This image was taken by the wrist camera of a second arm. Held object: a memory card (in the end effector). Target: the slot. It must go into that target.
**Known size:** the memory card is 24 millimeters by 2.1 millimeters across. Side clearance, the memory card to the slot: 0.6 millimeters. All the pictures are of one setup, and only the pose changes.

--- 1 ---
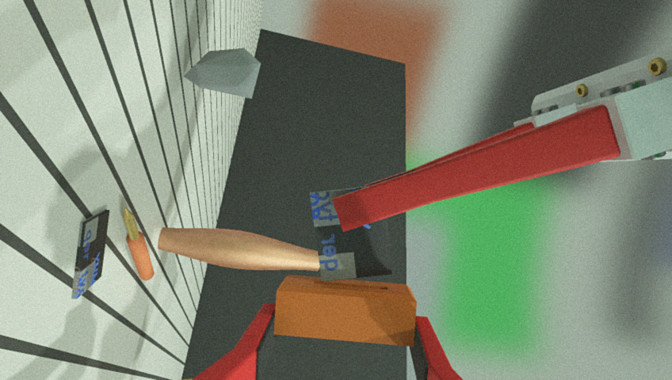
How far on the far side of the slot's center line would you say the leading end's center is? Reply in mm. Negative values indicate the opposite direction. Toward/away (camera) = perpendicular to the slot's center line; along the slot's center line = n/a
2.5

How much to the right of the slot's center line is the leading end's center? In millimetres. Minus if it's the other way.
1.9

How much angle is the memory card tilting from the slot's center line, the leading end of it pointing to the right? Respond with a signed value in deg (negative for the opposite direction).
9.2

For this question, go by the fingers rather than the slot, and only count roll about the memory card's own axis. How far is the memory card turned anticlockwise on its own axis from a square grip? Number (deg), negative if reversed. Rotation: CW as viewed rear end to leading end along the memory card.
-2.7

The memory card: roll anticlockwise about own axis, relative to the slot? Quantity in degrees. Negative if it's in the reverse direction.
2.8

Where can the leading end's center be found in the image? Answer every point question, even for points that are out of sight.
(356, 276)

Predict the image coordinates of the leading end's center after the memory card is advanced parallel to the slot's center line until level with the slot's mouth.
(356, 283)

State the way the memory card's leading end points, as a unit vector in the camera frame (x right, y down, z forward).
[0.11, 0.95, 0.30]

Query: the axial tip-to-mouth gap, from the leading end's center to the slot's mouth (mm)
2.5

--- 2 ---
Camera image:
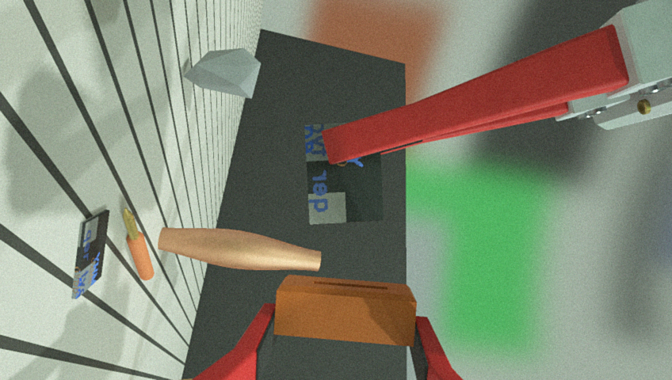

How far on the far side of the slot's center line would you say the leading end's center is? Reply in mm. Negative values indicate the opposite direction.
-3.6

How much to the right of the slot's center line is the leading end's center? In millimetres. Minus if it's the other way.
-2.8

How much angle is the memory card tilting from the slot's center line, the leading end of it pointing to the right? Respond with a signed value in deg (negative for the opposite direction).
6.9

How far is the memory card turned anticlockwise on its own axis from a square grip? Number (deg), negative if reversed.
12.9

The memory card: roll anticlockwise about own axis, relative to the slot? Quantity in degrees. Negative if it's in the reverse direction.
4.5

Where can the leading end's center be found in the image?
(346, 222)

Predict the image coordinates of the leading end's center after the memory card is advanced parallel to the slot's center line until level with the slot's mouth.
(341, 287)

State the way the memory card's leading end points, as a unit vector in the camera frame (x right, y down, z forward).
[0.05, 1.00, 0.04]

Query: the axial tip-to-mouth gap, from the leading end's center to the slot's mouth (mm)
21.7

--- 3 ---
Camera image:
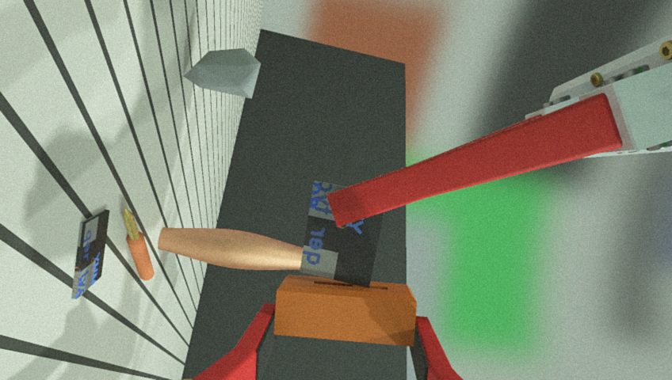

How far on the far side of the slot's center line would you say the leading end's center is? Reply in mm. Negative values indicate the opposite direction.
0.1

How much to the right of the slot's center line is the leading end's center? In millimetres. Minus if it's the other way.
-5.6

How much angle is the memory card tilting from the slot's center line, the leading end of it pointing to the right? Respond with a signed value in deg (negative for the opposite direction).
-5.9

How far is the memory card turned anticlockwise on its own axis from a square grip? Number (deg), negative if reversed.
-3.4

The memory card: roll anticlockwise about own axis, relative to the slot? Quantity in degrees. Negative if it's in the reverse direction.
-5.6

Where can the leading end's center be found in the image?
(334, 279)

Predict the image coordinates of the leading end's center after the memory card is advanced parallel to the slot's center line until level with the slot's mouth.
(334, 283)

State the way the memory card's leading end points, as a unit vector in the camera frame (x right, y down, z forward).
[-0.17, 0.96, 0.20]

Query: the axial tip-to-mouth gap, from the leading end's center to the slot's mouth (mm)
1.7
